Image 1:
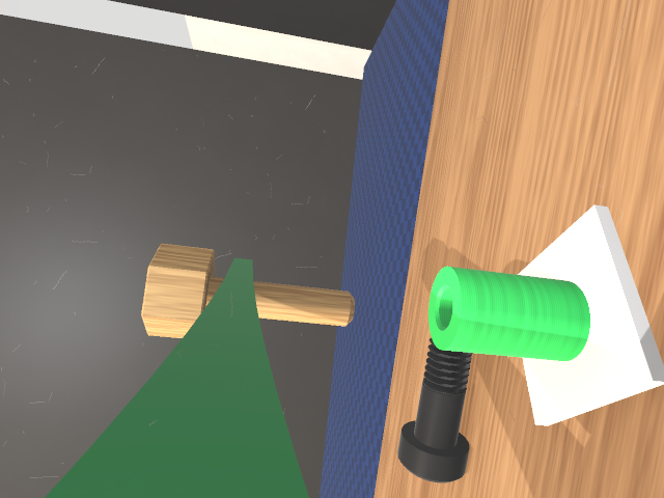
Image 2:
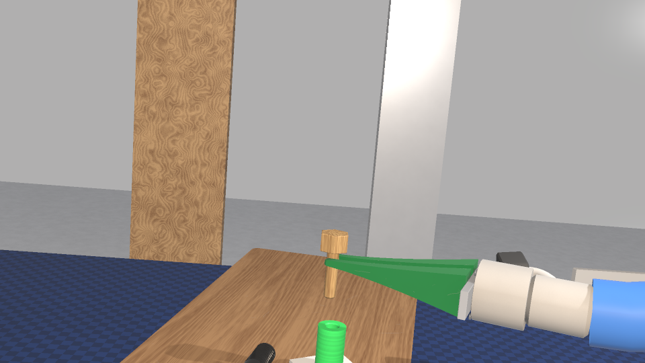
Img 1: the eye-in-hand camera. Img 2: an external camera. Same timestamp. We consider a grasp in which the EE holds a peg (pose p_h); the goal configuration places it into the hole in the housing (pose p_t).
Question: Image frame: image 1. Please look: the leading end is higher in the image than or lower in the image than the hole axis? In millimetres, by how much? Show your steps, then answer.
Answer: Leading end at (352, 309), hole at (443, 307)
Gap along the axis ≈ 28.0 mm
Pushed straight in, it lands at (436, 318)
Its miss has a component of 11.2 px down in the image
Scale that way ≈ 3.18 px/mm
Offset = 11.2 / 3.18 = 3.5 mm
So: lower, 3.5 mm
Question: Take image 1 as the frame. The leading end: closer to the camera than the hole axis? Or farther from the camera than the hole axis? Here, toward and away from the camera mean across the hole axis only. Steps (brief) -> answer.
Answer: Image 1: leading end at (352, 309), hole at (443, 307)
Image 2: leading end at (329, 297), hole at (332, 325)
Let g be the gap along the axis, d the offset away from image 1's camera, and s the offset downward in image 1
s ≈ 3.5 mm
In image 1 it looks 27.8 mm out along the axis: 0.93 g + 0.38 d = 27.8
In image 2 it looks -4.8 mm across the axis (right is positive): -1.0 d + 0.08 s = -4.8
Solving: g = 27.8 mm, d = 5.1 mm
So: farther
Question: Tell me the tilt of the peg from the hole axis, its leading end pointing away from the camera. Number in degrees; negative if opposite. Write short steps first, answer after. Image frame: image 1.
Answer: If it were straight, the peg would be seen about 78° from end-on
It's seen about 78° from end-on
Its rear end leans 78 - 78 = 0°
So: 0
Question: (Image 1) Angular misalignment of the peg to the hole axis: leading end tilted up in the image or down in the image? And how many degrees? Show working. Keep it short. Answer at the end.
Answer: Leading end at (352, 309)
50 mm back along its center line: (187, 292)
If it were straight, that would be at (187, 292)
The difference has a component of 0.0 px down in the image
At about 3.4 px/mm, that's 0.0 / 3.4 = 0.0 mm
Its rear end leans asin(0.0 / 50) = 0° that way
So: 0°
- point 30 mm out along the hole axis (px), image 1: (350, 297)
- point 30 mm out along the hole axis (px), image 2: (334, 294)
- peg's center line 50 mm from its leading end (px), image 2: (334, 243)
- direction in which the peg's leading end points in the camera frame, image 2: [-0.08, 0.98, 0.16]
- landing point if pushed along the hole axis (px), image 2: (326, 326)
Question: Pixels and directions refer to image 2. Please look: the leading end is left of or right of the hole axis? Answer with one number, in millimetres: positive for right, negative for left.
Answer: -4.8
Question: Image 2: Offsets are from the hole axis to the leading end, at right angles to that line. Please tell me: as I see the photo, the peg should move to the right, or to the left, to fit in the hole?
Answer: To the right
